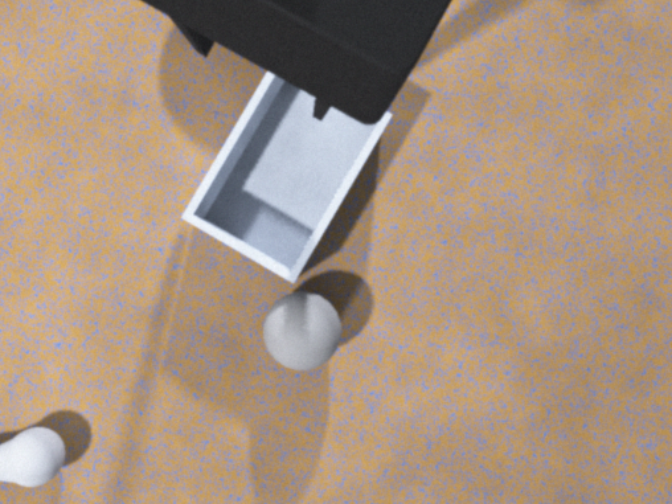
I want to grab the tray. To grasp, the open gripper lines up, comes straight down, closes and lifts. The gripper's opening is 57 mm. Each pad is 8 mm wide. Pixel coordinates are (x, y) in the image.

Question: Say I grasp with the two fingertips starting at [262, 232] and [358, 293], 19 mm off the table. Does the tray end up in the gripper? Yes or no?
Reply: Yes
